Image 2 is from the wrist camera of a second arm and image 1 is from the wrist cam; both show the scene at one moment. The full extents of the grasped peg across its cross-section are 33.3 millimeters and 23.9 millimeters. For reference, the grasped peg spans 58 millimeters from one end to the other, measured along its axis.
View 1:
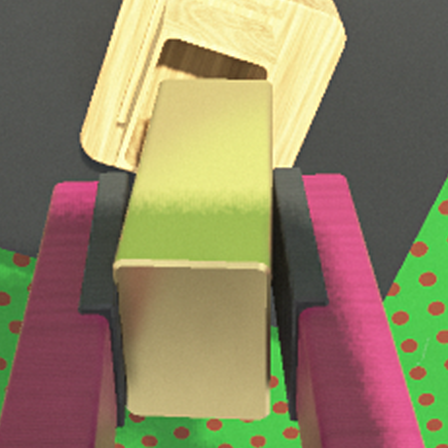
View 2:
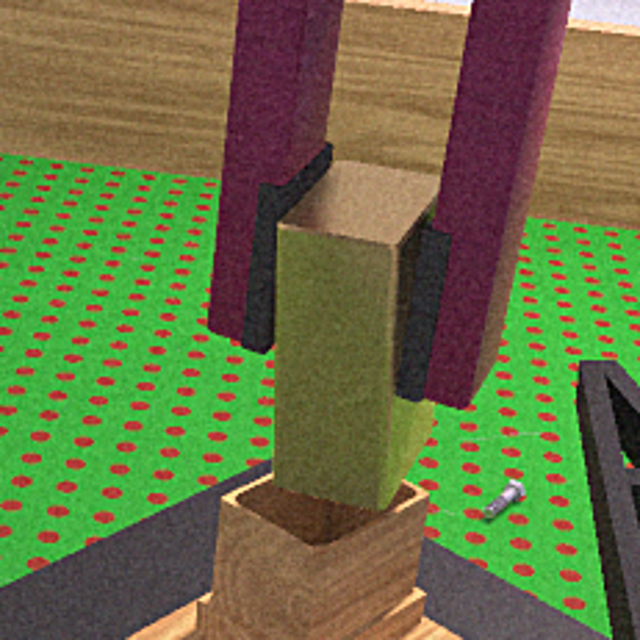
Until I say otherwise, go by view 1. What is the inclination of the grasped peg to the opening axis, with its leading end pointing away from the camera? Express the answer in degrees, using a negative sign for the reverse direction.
-5
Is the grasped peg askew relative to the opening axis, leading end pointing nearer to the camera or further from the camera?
Nearer
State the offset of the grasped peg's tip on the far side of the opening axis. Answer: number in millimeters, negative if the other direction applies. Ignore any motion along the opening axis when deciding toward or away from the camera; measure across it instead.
1.0
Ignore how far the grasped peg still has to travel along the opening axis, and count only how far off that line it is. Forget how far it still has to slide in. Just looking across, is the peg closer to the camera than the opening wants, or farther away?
farther away
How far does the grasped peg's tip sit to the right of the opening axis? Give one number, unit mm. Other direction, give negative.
5.3
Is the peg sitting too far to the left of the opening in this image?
No
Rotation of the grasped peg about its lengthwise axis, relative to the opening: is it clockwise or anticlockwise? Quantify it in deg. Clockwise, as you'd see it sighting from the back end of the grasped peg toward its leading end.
Anticlockwise, 20°
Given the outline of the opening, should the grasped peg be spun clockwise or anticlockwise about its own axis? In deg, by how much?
Clockwise, 20°
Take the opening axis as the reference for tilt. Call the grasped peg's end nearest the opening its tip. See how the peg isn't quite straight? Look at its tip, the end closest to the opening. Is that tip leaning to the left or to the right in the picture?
Right
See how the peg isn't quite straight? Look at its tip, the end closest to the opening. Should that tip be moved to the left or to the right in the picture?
Left
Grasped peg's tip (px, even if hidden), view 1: (217, 145)
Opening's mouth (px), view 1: (194, 116)
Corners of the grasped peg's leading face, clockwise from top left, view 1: (162, 79), (269, 81), (268, 205), (169, 203)
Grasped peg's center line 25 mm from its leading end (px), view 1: (209, 216)
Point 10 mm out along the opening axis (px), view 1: (193, 136)
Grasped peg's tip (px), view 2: (354, 458)
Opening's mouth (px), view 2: (327, 495)
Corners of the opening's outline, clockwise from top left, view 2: (229, 498), (334, 446), (421, 492), (318, 550)
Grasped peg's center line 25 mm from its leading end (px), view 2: (359, 353)
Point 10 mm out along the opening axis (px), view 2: (332, 454)
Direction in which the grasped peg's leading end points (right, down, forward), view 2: [-0.02, 0.86, 0.51]
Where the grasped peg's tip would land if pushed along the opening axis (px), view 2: (348, 505)
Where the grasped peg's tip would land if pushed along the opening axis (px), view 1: (217, 121)
